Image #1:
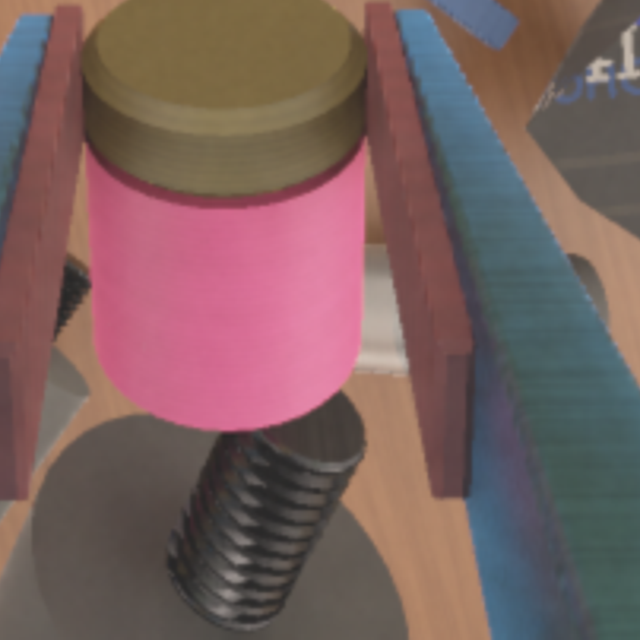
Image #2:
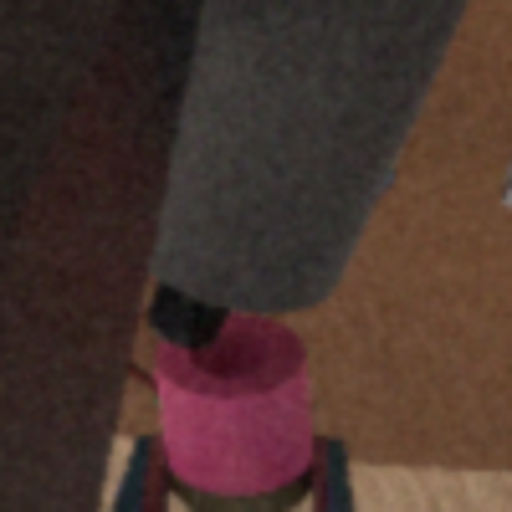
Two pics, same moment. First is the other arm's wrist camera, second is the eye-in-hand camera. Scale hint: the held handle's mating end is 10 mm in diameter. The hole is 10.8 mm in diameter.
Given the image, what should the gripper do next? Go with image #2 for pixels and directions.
Swing the held handle's rear end 22° to the left and 4° further from the camera, pivoting on its tip. Shift the held handle 5.9 mm to the right and 1.1 mm further from the camera. Then slide it straight in.
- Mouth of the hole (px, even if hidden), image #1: (227, 326)
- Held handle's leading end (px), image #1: (307, 411)
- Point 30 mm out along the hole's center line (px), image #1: (231, 639)
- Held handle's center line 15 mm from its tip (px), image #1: (230, 561)
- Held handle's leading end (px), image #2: (181, 326)
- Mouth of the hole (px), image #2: (230, 354)
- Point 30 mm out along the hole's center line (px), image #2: (214, 166)
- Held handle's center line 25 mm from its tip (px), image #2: (245, 182)
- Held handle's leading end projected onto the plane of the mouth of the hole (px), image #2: (184, 361)
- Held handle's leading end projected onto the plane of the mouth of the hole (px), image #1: (307, 344)
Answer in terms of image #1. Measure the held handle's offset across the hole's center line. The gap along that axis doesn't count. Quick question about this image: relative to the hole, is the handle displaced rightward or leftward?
It's displaced rightward.
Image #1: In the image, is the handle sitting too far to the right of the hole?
Yes
